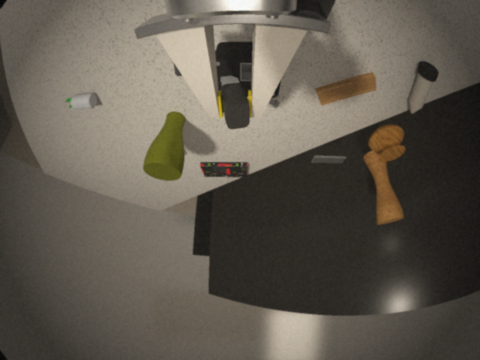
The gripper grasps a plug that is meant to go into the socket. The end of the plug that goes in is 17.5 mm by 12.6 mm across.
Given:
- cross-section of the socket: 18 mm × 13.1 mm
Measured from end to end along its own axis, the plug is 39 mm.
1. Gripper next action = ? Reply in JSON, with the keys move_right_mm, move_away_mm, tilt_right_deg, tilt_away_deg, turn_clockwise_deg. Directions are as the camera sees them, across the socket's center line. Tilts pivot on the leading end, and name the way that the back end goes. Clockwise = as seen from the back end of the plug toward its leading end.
{"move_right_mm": 15.3, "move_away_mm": 5.0, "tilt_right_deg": -11, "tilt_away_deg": 7, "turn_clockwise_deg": 0}
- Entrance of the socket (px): (248, 72)
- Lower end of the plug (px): (229, 85)
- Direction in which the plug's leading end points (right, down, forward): [-0.19, -0.85, 0.49]
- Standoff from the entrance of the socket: 29 mm
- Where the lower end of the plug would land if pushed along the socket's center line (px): (231, 66)
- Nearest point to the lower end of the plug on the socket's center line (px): (249, 91)
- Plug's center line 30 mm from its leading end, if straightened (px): (226, 112)
